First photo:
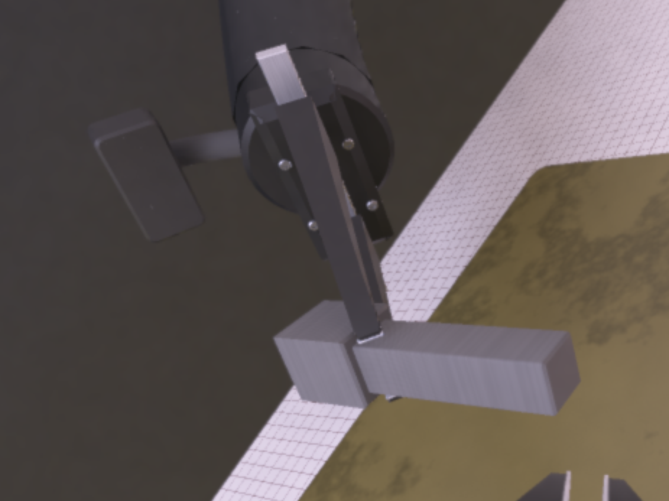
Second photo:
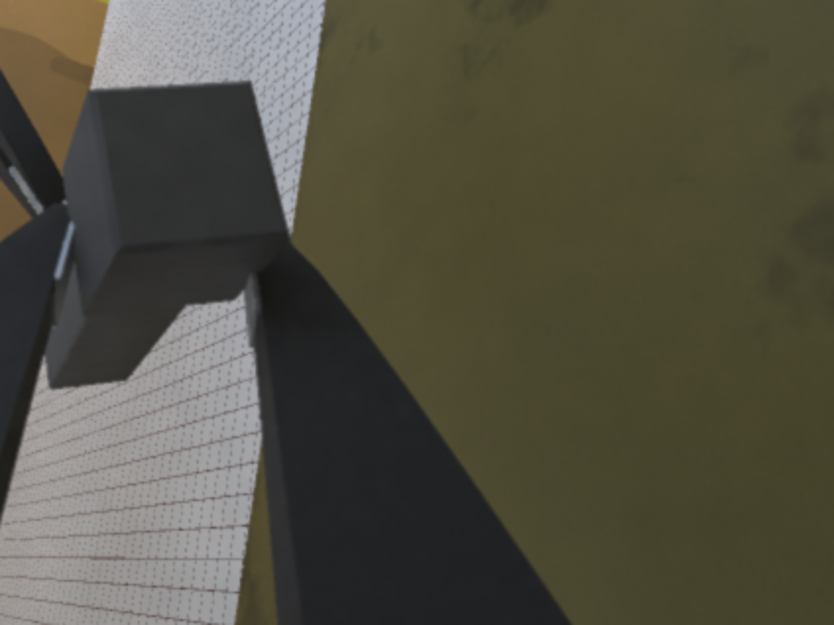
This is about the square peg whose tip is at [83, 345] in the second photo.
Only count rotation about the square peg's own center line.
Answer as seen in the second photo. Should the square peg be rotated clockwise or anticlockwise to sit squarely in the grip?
Clockwise

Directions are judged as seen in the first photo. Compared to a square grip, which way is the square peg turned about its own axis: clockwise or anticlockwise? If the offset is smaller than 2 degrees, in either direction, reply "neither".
Clockwise

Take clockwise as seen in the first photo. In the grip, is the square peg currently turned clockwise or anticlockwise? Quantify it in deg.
15 degrees clockwise
